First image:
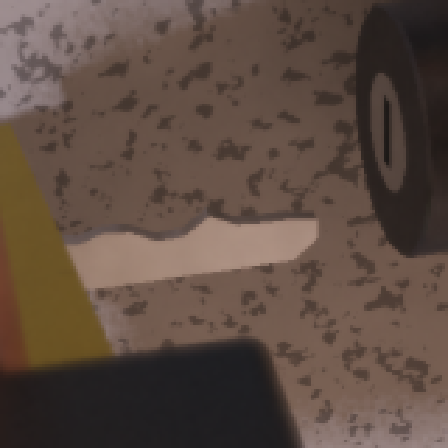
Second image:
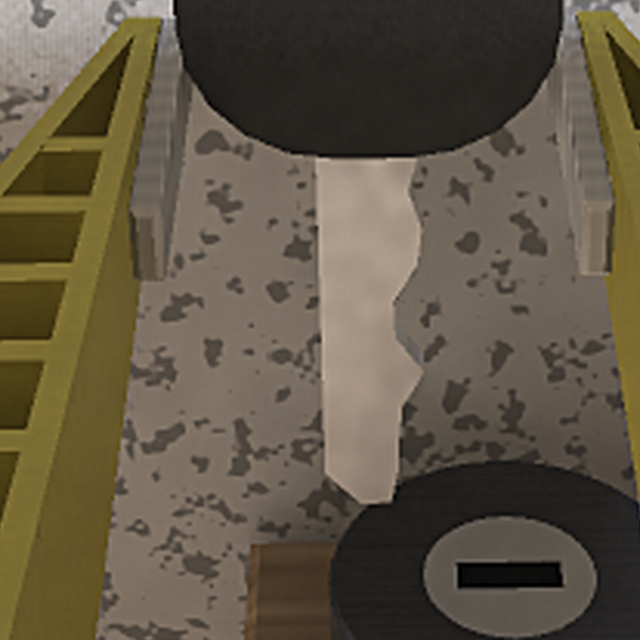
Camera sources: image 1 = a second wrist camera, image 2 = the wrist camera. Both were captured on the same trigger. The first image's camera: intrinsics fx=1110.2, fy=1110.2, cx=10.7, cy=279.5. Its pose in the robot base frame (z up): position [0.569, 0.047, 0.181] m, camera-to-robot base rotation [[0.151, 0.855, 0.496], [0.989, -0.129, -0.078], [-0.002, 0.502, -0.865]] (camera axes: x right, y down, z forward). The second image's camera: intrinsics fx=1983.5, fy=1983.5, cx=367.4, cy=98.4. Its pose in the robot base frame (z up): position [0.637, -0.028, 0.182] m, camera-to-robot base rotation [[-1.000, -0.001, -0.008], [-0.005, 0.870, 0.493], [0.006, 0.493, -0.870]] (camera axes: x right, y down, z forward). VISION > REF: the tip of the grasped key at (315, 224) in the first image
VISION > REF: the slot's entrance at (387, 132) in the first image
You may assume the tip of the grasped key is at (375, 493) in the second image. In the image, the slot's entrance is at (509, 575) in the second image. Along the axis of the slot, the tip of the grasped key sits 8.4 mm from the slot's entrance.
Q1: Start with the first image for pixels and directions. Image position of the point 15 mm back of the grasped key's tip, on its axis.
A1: (189, 242)
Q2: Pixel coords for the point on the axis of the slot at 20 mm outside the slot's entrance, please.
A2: (211, 159)
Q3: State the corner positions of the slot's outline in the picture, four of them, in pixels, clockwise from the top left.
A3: (383, 93), (391, 103), (391, 171), (383, 160)
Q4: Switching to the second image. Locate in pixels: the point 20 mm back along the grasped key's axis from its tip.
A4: (372, 279)
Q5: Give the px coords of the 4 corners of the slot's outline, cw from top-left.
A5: (456, 563), (560, 561), (563, 588), (458, 589)
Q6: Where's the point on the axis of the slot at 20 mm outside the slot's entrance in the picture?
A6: (515, 373)
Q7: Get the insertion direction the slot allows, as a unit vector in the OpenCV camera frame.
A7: [0.01, 0.87, 0.49]
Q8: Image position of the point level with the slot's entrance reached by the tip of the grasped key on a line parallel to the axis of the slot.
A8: (376, 574)
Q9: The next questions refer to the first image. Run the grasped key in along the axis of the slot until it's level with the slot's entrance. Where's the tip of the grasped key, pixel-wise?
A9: (387, 213)
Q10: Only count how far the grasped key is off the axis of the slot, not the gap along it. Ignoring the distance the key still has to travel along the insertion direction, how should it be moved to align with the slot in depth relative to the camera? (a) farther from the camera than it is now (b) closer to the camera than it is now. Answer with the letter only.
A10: b
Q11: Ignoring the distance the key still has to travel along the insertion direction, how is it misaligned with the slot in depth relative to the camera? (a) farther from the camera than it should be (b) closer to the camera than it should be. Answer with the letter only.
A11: a
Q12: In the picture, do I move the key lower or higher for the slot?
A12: Move it higher in the picture.
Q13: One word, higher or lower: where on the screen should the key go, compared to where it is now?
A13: higher
